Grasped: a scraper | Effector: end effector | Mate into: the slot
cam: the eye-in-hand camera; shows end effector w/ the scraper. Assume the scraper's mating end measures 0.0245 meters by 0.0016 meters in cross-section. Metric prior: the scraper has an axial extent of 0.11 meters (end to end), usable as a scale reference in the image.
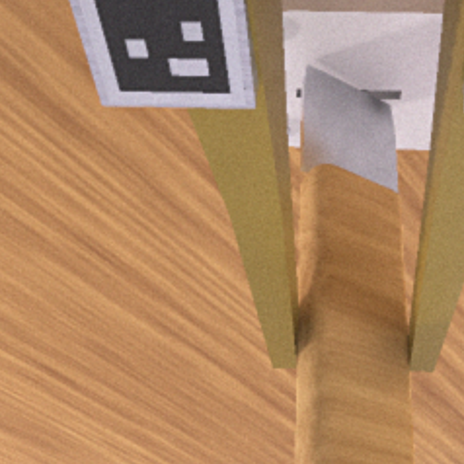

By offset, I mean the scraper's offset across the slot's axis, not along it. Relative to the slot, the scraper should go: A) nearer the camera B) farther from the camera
B

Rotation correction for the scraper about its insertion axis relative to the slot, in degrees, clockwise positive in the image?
-30

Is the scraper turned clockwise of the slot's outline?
Yes.

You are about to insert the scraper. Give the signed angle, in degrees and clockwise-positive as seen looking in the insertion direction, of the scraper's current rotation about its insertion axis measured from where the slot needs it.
+30°

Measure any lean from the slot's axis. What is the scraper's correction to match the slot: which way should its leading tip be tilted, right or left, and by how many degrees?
Right, 2 degrees

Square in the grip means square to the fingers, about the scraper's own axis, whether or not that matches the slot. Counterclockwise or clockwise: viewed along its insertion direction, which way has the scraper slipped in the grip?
It has slipped clockwise in the grip.
